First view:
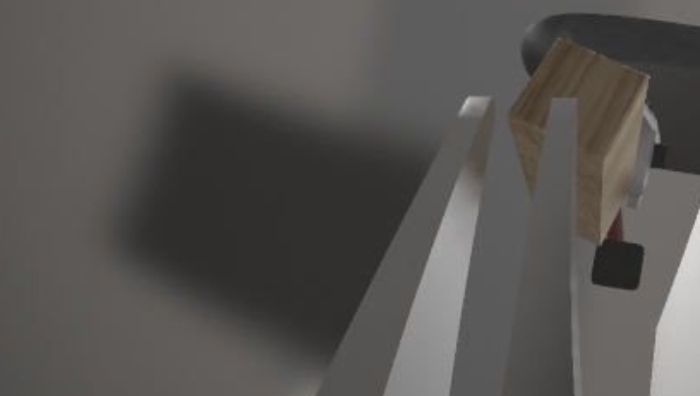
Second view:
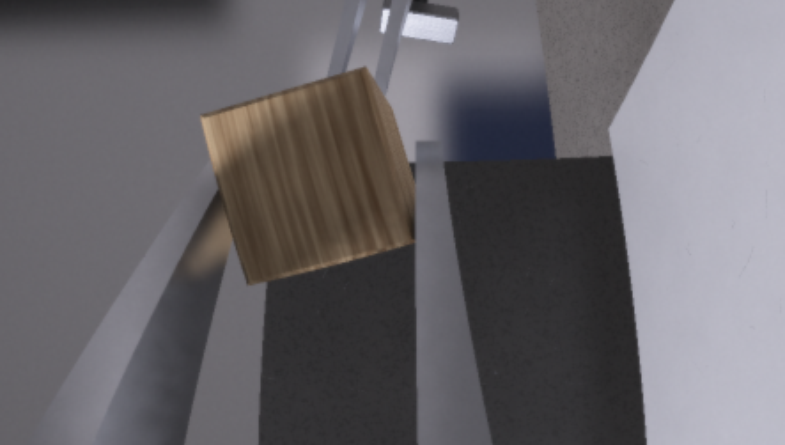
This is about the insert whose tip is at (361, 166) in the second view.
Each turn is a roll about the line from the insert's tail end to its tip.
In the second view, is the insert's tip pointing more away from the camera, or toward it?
Away

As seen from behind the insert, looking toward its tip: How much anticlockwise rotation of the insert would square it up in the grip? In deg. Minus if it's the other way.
-16

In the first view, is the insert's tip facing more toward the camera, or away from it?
Toward

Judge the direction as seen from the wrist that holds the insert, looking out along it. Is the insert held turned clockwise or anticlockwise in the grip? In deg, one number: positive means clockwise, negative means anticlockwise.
-16

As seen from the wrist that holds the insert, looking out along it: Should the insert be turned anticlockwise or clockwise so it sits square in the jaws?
Clockwise

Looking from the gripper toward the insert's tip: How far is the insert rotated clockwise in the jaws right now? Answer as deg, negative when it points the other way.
-16
